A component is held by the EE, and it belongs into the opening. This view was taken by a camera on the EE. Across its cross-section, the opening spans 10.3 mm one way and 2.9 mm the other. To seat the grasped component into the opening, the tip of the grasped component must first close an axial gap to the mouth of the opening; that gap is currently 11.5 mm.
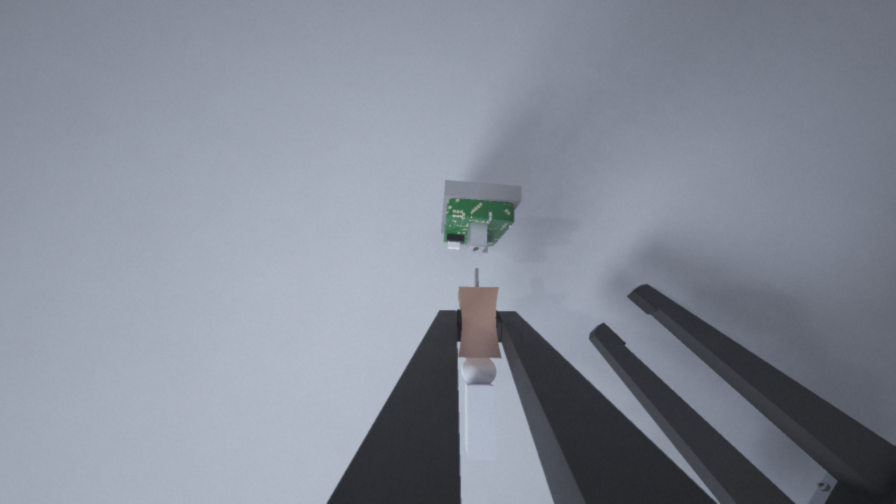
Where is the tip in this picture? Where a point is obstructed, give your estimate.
(476, 270)
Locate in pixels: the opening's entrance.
(476, 249)
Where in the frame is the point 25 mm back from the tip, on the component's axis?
(477, 321)
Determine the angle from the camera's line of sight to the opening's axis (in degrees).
77°
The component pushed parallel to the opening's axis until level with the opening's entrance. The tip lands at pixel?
(477, 247)
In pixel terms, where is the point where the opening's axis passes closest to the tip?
(475, 271)
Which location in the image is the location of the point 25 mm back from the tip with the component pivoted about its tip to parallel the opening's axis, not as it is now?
(473, 322)
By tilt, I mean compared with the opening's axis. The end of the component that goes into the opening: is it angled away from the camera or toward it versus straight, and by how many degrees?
Away from the camera, 8°
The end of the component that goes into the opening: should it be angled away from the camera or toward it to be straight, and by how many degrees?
Toward the camera, 8°
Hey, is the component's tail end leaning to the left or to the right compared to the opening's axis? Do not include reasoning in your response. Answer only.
right
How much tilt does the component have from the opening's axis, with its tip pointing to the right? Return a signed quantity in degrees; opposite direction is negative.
-3
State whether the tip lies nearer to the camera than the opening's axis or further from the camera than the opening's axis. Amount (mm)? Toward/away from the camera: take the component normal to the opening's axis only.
Unclear from this view: somewhere between 11.0 mm nearer and 0.0 mm. I'd look again from closer, or from another side.
